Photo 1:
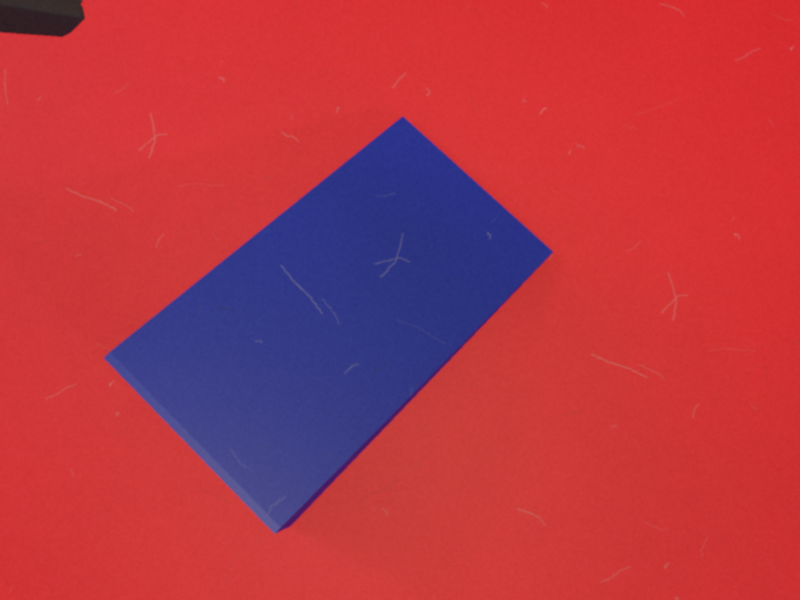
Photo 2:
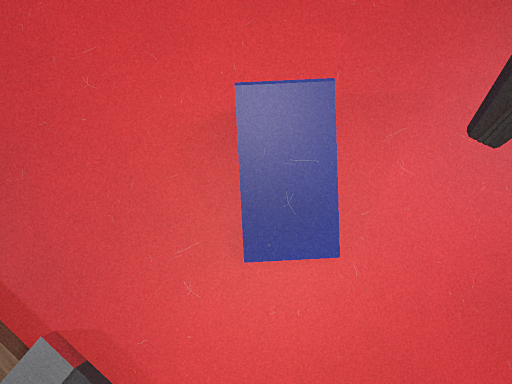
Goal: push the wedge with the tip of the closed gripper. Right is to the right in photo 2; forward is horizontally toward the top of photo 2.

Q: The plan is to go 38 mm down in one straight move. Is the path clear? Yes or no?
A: Yes
